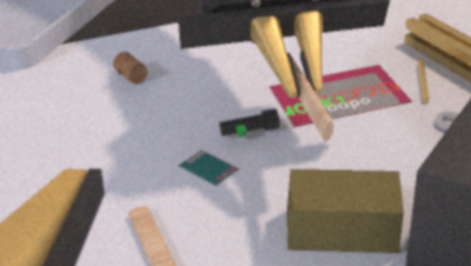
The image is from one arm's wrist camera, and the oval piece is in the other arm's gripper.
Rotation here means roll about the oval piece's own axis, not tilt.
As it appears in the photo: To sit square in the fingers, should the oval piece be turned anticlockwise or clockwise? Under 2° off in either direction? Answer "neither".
Anticlockwise
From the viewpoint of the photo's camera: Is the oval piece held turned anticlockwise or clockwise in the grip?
Clockwise
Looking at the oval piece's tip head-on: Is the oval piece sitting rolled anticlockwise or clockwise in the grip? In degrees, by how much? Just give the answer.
Clockwise, 12°
